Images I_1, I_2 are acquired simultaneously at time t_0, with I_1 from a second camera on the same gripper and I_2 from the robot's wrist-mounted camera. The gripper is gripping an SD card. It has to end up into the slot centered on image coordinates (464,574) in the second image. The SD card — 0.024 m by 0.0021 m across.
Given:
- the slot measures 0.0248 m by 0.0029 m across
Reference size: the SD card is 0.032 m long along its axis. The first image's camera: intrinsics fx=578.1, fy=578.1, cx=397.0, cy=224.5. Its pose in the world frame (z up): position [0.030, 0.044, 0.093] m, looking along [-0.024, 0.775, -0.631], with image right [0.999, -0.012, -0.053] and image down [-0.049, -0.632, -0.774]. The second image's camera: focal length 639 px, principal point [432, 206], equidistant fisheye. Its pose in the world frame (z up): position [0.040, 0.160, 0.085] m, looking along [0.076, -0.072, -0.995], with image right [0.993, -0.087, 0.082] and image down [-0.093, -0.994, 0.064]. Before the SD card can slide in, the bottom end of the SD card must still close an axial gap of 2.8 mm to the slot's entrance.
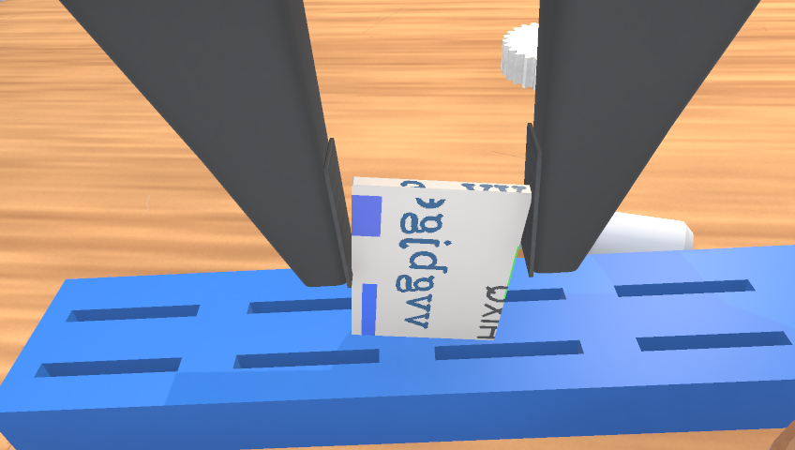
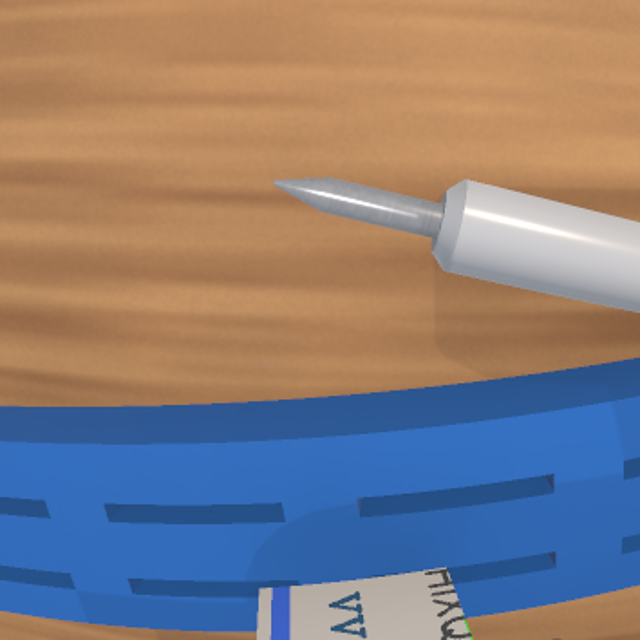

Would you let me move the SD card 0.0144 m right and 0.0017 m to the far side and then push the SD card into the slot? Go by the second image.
No. Tilt the SD card's back end 6° left and 3° to the near side, pivoting on its leading end. Then make that move, and push it straight in.
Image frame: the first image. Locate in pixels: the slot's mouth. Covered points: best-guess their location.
[508, 350]
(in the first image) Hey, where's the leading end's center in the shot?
[422, 333]
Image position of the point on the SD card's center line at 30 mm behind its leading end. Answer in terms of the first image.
[440, 196]
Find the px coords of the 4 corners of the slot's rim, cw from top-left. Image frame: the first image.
[434, 346], [579, 340], [584, 353], [435, 360]
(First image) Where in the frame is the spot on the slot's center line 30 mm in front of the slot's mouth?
[522, 210]
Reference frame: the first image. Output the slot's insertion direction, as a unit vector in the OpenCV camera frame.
[0.05, 0.77, 0.63]
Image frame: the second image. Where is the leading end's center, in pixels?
[354, 585]
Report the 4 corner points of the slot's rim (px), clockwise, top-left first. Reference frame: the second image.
[369, 575], [555, 551], [555, 568], [372, 592]
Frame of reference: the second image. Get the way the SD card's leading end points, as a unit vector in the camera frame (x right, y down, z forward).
[-0.19, -0.10, 0.98]
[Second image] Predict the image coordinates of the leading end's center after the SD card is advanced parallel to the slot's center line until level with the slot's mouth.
[354, 572]
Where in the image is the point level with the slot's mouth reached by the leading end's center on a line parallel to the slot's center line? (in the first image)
[423, 343]
